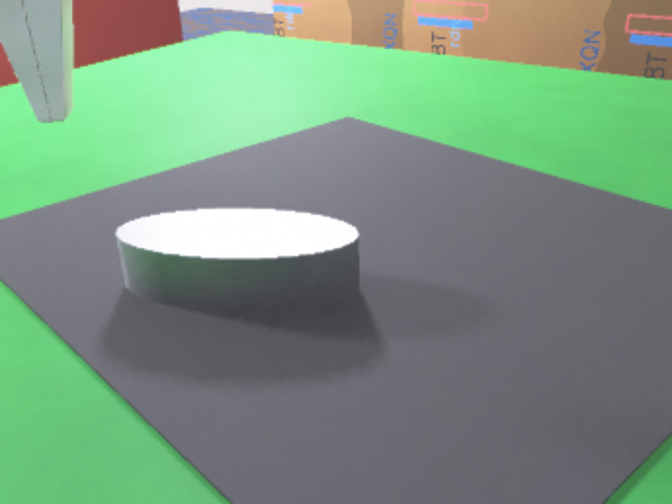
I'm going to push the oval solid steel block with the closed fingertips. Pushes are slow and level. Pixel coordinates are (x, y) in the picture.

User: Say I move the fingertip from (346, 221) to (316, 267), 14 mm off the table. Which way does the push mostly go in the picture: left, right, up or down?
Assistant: down

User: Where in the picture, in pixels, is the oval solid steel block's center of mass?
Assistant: (238, 258)

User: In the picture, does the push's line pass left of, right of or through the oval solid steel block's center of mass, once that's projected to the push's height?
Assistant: Right of it

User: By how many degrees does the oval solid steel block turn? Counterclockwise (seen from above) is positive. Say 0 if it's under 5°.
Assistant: -31
